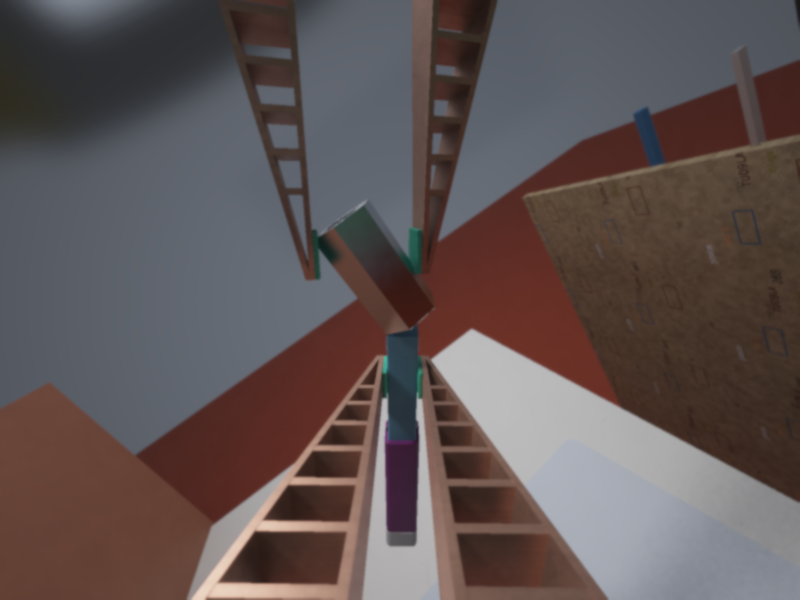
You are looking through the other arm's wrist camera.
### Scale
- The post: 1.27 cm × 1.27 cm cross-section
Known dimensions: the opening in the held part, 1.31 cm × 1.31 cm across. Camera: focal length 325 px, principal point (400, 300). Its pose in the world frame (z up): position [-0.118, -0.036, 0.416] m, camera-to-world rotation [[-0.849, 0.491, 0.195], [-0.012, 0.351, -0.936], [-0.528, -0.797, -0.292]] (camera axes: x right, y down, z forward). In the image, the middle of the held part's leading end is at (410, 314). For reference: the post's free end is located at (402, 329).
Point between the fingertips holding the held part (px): (368, 273)
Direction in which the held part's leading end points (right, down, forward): [0.55, 0.76, 0.34]
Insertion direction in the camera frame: [0.00, 0.93, 0.37]
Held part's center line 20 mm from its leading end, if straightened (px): (411, 266)
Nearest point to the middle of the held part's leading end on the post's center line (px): (402, 315)
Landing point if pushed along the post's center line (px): (410, 328)
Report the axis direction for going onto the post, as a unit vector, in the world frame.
[0.53, -0.02, -0.85]
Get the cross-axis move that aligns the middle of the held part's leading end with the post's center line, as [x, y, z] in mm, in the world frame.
[2.7, 0.9, 1.6]
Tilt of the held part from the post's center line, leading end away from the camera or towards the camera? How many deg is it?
3° away
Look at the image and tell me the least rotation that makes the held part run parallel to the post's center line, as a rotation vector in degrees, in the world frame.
[2, -34, 2]
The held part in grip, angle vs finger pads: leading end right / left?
Right
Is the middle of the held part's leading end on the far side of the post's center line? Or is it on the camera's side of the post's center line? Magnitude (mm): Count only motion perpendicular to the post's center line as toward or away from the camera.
1 mm to the far side
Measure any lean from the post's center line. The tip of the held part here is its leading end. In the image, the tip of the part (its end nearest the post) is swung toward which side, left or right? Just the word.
right
